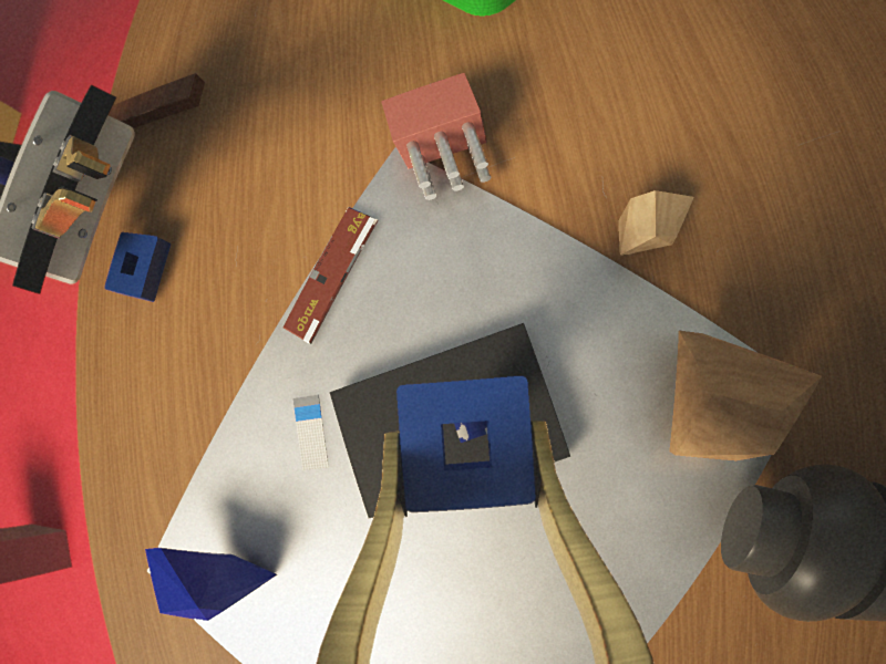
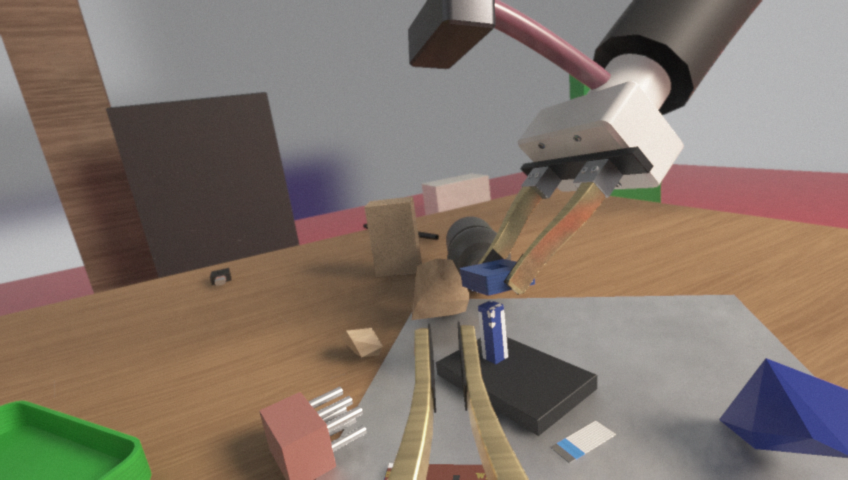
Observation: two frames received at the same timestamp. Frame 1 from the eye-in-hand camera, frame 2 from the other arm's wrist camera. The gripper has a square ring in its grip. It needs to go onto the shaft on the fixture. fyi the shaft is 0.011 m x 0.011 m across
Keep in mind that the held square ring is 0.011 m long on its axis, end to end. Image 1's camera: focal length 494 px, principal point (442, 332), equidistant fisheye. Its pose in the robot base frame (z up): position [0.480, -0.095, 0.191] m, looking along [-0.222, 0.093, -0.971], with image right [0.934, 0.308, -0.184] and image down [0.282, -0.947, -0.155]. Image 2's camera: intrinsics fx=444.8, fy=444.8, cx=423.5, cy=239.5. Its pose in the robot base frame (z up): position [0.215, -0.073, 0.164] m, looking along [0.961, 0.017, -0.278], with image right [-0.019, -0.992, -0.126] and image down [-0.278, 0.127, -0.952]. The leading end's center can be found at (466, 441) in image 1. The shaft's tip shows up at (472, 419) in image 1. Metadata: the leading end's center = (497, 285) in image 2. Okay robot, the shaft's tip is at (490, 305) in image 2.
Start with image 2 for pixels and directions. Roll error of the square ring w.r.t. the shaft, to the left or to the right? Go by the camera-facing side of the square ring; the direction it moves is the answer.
left
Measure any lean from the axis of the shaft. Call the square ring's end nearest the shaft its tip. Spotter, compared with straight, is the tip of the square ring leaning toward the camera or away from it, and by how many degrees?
Toward the camera, 9°
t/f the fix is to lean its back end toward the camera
true
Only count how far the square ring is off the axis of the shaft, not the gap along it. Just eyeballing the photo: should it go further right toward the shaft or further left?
It should go further left.
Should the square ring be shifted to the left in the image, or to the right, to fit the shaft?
It should be shifted to the left.
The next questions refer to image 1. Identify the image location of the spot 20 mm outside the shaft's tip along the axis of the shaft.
(462, 421)
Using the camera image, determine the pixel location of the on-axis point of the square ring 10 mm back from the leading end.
(466, 445)
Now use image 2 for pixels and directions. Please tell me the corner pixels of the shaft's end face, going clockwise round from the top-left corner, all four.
(477, 305), (490, 299), (503, 304), (490, 310)
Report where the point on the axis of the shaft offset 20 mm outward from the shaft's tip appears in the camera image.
(487, 274)
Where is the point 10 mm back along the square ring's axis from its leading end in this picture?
(495, 269)
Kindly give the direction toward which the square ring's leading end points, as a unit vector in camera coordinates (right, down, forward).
[0.13, 0.98, 0.13]
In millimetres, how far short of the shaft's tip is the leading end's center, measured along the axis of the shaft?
11.7 mm
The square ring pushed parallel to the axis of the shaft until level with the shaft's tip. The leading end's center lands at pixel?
(499, 302)
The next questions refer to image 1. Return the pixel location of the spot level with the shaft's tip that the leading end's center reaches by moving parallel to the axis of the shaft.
(471, 438)
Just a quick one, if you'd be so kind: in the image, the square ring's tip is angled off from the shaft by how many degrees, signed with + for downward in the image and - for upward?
-3°
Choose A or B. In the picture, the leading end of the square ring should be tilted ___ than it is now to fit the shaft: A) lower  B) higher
A
